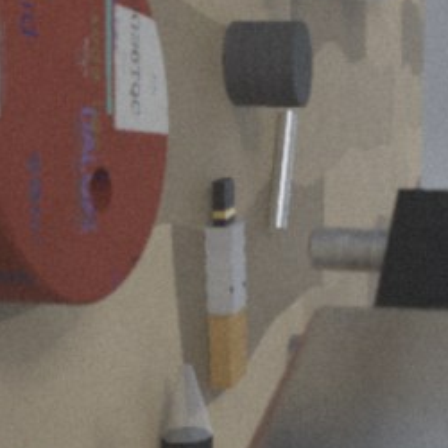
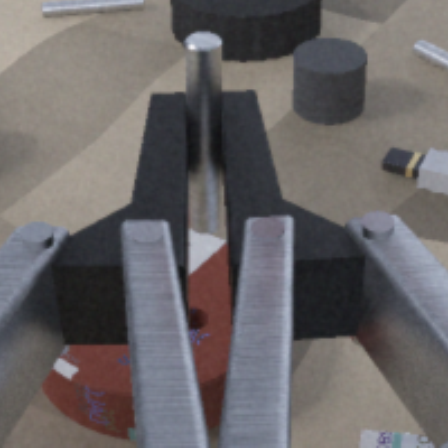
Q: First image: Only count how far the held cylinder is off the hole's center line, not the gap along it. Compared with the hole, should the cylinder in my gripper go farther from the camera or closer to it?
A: It should go farther from the camera.
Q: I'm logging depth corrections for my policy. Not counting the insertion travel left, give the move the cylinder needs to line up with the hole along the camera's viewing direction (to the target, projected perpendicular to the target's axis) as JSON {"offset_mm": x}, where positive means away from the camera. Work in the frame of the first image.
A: {"offset_mm": 2.8}
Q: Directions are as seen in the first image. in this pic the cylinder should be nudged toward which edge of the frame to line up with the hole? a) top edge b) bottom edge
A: a
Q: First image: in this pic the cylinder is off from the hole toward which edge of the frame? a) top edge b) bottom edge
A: b
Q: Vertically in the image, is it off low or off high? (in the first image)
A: Low
